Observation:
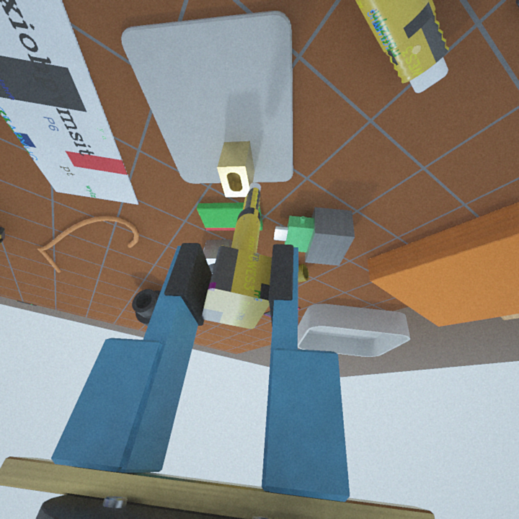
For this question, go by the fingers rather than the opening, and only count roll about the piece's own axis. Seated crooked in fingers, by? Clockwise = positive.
+20.3°

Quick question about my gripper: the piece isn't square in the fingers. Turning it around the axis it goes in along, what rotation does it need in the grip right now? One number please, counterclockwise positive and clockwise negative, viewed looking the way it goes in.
20.3°

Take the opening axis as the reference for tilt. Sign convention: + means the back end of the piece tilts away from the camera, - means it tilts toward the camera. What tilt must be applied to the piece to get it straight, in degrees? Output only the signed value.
+5.8

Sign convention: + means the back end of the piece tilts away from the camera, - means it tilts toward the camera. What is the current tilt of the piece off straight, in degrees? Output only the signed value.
-5.8

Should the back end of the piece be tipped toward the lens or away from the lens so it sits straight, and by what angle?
Away from the lens, 5.8°

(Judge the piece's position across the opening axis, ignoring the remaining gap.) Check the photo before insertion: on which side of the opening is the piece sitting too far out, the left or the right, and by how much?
The right, 11 mm

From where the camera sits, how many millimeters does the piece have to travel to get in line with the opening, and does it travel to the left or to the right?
11 mm, to the left

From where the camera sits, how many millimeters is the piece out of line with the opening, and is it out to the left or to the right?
11 mm, to the right

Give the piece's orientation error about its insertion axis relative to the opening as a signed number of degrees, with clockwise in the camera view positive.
21.1°

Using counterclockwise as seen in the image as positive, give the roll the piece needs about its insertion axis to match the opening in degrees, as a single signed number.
21.1

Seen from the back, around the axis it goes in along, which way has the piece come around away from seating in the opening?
Clockwise
